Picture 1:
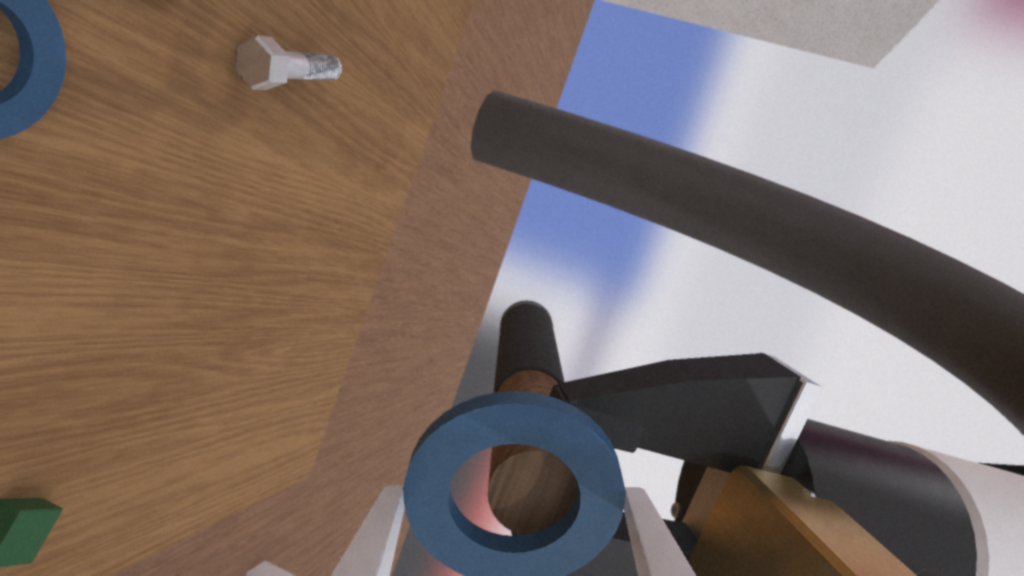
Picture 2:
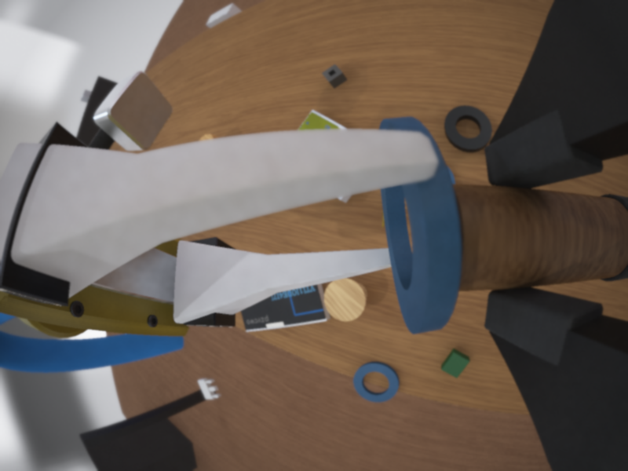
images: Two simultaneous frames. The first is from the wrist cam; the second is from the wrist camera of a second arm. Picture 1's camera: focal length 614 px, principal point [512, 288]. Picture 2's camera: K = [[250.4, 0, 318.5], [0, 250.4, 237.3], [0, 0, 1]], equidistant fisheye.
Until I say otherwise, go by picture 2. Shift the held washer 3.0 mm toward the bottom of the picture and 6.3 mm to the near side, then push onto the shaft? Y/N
No. Swing the held washer's rear end 8 degrees toward the top of the picture and 3 degrees to the far side, pivoting on its leading end. Then make that move, and slide it straight on.
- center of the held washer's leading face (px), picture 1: [514, 484]
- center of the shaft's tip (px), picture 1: [534, 494]
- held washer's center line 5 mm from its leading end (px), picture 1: [514, 499]
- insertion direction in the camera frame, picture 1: [0.01, -0.21, 0.98]
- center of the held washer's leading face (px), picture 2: [419, 223]
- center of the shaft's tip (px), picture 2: [445, 237]
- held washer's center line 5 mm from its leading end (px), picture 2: [398, 226]
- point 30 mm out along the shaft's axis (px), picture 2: [303, 237]
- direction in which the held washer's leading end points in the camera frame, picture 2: [0.98, -0.14, -0.15]
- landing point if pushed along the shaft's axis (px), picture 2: [437, 223]
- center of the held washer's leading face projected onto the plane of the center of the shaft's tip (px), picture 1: [514, 474]
